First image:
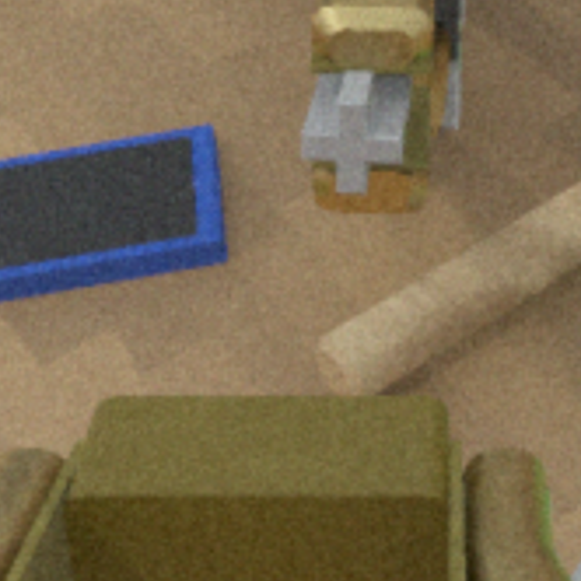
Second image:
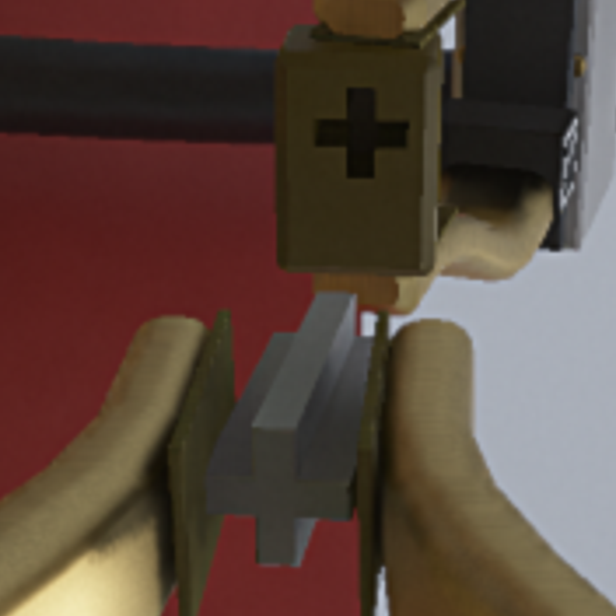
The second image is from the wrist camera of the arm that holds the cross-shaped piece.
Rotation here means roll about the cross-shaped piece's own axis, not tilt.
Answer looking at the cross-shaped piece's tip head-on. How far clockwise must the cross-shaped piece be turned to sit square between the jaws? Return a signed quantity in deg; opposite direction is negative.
0
